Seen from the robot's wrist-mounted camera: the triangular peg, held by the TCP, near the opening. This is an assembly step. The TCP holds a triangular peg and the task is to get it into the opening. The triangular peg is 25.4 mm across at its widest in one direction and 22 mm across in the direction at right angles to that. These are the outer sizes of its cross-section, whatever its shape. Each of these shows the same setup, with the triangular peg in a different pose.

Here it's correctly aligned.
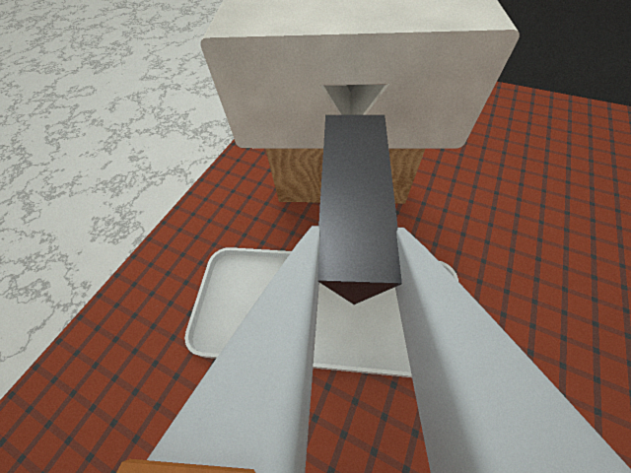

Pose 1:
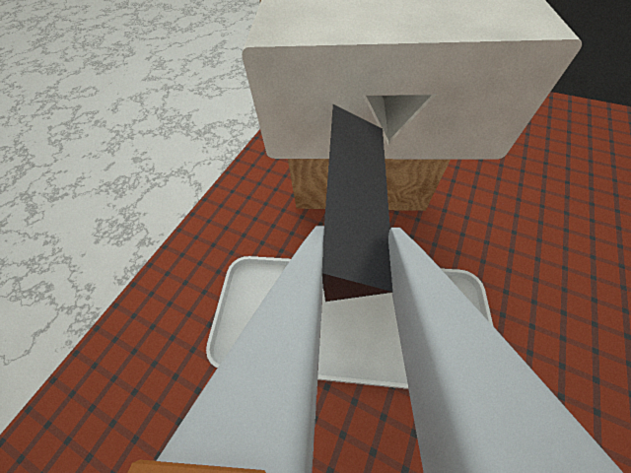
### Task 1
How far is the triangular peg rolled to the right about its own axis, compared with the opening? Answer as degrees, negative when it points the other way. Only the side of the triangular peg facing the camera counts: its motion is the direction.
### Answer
28.3
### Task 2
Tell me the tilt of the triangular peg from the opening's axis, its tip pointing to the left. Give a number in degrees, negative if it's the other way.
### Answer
-1.1
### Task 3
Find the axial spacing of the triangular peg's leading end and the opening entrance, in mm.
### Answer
11.4 mm

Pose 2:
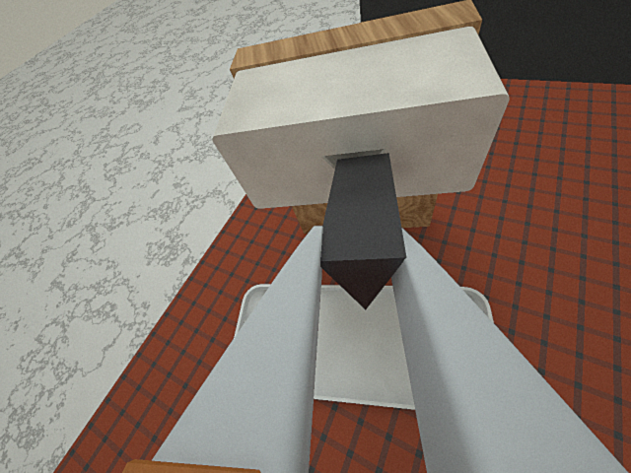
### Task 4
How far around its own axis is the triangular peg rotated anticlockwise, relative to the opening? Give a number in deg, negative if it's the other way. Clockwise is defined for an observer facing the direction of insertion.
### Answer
1.3
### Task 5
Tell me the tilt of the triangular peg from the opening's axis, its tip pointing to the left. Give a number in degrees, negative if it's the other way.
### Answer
-2.1
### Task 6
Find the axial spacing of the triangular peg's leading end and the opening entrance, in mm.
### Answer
3.0 mm
